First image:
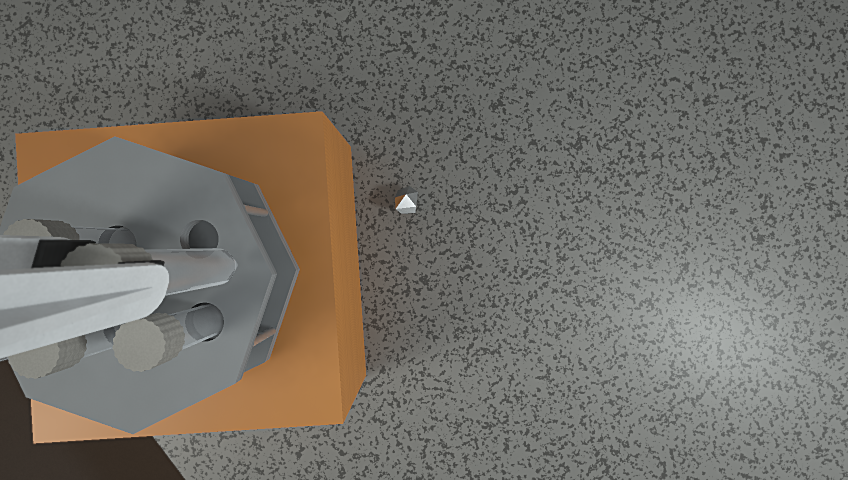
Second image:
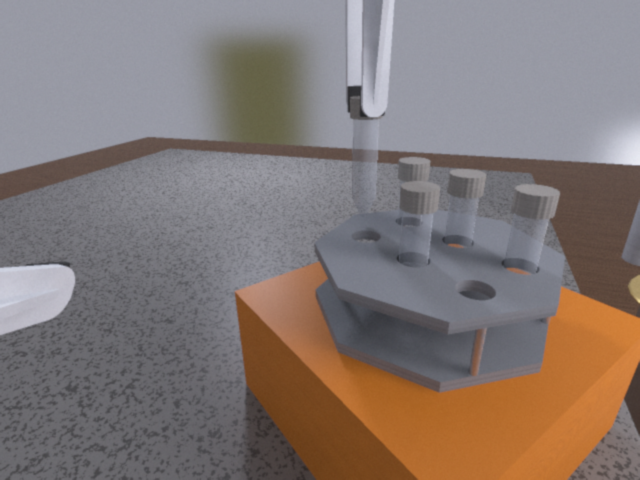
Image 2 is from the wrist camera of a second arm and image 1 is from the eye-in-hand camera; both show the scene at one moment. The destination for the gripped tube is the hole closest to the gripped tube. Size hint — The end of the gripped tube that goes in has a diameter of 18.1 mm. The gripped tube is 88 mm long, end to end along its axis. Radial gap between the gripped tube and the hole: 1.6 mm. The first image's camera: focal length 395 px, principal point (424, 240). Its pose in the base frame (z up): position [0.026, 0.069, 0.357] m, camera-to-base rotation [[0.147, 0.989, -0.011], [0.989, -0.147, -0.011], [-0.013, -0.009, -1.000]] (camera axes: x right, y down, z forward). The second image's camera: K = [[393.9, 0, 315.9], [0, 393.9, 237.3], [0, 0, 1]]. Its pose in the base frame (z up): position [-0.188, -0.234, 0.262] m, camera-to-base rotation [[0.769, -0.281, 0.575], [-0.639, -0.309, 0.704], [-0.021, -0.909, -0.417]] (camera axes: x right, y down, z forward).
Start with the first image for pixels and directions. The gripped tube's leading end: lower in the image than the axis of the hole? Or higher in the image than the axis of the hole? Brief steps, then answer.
Tip at (233, 264), hole at (199, 239)
Gap along the axis ≈ 5.9 mm
Pushed straight in, it lands at (238, 264)
Its miss has a component of 26.6 px down in the image
Scale that way ≈ 1.83 px/mm
Offset = 26.6 / 1.83 = 14.5 mm
Answer: lower
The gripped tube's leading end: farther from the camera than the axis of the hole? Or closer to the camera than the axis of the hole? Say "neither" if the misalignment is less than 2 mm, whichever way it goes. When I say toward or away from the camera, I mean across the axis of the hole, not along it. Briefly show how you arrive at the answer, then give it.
The first image: tip at (233, 264), hole at (199, 239)
The second image: tip at (363, 215), hole at (366, 236)
Let g be the gap along the axis, d the offset away from the first image's camera, and s the offset downward in the first image
s ≈ 14.5 mm
In the first image it looks -16.0 mm out along the axis: 0.51 g + 0.86 d - 0.05 s = -16.0
In the second image it looks 15.9 mm out along the axis: 0.91 g - 0.31 d + 0.27 s = 15.9
Solving: g = 5.9 mm, d = -21.3 mm
Answer: closer
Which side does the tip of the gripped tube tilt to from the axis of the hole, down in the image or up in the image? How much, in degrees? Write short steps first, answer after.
Tip at (233, 264)
50 mm back along its center line: (172, 271)
If it were straight, that would be at (172, 271)
The difference has a component of 0.0 px up in the image
At about 2.47 px/mm, that's 0.0 / 2.47 = 0.0 mm
Its rear end leans asin(0.0 / 50) = 0° that way
Answer: 0°
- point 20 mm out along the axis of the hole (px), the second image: (366, 210)
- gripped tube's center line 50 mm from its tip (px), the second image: (365, 151)
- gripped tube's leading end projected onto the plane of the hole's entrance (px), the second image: (362, 222)
